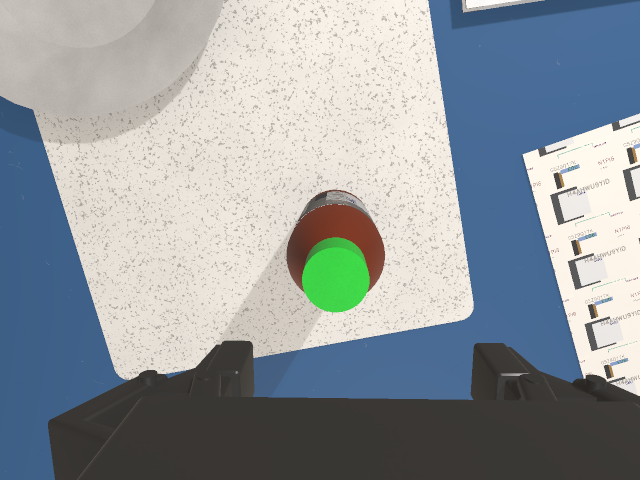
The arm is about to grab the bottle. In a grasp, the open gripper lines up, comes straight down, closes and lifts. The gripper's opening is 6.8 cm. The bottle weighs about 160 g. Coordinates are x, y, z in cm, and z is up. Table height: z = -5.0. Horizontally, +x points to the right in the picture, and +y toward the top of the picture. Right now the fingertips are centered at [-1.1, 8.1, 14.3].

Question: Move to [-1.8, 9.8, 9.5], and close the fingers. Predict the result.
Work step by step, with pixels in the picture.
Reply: Open fingertips: [253, 275] and [420, 276]
Their height above the table: 14.5 cm
Way in: clear.
Between the pads: nothing. They close 0.3 cm short of it.
Answer: The fingers miss it, and close on air.
